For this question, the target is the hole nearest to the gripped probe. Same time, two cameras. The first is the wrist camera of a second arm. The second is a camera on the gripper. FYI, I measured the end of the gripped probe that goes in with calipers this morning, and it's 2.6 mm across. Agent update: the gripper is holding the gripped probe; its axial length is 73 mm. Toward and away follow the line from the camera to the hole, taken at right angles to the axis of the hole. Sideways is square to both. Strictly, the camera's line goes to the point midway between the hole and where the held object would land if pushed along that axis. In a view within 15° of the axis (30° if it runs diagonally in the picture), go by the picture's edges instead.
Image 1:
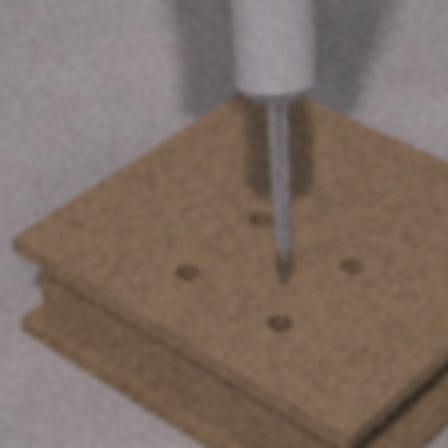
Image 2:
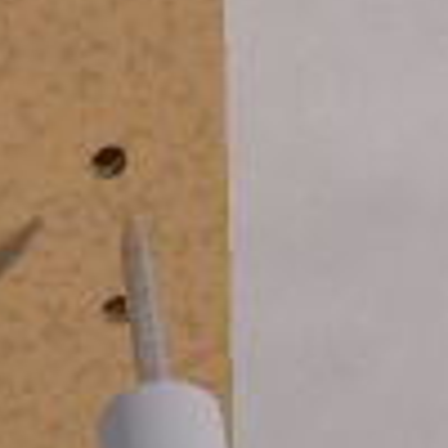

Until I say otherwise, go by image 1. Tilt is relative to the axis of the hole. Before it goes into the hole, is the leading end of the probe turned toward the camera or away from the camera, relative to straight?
toward

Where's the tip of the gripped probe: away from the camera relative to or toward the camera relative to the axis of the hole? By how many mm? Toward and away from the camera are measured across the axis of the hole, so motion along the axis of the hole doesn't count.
away, 0.7 mm
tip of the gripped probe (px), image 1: [284, 263]
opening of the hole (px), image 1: [279, 323]
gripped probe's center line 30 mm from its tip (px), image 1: [274, 50]
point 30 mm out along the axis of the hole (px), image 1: [290, 150]
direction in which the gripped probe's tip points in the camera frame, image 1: [0.09, 0.88, 0.47]
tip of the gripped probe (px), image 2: [128, 217]
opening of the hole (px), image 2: [109, 162]
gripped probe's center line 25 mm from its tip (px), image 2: [157, 415]
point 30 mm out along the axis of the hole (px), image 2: [190, 318]
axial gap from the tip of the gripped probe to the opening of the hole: 10.6 mm
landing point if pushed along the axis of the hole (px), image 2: [102, 166]
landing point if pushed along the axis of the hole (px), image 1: [280, 320]

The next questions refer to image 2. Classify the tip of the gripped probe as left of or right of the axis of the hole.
left

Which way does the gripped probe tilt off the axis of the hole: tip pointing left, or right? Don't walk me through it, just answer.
right
